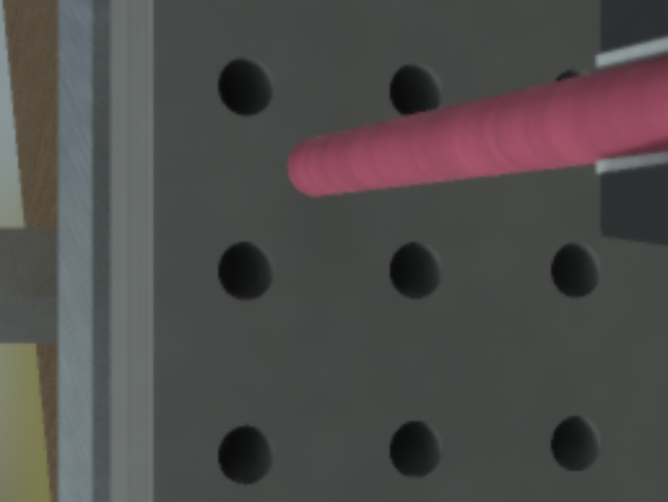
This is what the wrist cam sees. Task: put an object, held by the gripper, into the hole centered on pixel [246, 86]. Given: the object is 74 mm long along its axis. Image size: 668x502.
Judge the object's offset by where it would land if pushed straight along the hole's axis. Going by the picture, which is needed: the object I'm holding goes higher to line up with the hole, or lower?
higher
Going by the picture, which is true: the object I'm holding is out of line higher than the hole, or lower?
lower
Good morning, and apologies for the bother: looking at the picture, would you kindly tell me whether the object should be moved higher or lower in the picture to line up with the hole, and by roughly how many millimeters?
Higher, by 11 mm
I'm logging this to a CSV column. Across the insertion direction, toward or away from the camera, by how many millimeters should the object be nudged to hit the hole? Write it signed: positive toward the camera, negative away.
3
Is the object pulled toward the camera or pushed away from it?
pushed
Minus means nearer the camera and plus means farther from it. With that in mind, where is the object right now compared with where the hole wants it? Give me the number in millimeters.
+3 mm
